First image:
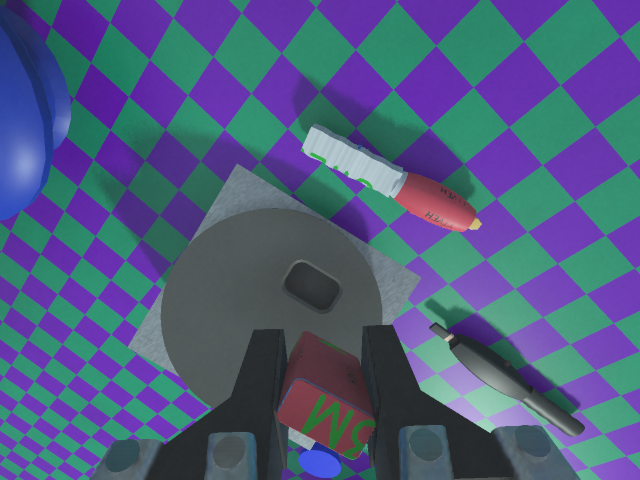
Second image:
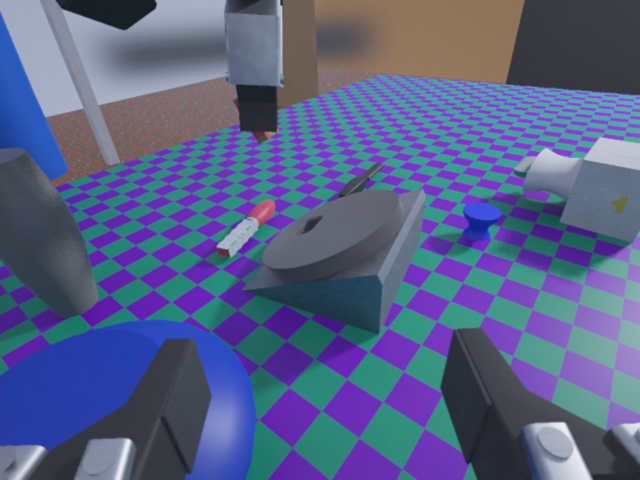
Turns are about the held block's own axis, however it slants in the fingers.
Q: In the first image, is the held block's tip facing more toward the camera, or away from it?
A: away
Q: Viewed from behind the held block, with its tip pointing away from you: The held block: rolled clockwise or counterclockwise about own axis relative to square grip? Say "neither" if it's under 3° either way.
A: clockwise
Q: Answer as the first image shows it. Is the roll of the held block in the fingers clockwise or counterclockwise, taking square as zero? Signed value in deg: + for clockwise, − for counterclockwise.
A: 31
